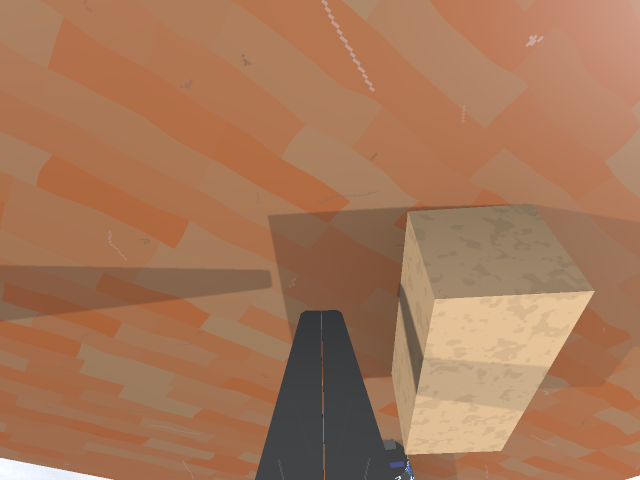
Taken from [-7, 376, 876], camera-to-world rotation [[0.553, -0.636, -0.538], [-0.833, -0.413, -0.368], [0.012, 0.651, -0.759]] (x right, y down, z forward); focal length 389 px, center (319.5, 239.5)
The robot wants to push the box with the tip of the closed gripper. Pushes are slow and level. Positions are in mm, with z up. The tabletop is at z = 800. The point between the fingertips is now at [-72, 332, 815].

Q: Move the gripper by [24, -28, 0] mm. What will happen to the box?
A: It slides, and turns clockwise by about 25° (seen from above).
